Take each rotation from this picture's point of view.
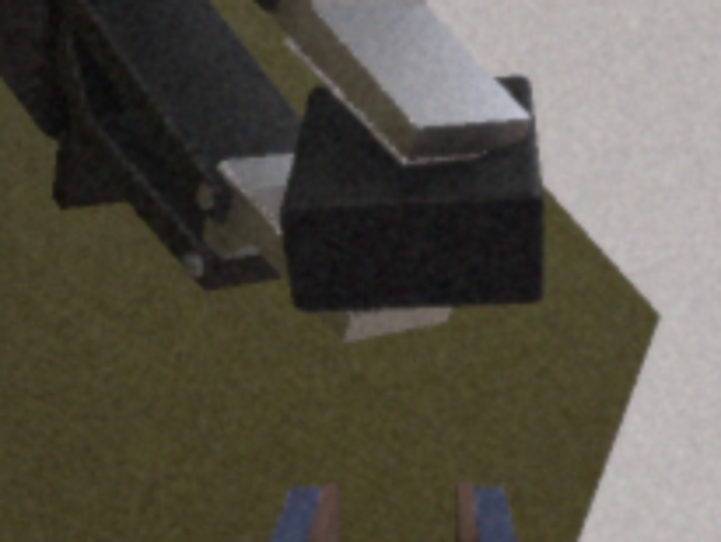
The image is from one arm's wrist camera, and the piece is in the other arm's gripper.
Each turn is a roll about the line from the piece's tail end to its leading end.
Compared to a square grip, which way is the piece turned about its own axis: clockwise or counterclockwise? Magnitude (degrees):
22 degrees counterclockwise
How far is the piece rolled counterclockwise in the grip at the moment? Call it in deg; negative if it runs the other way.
+22
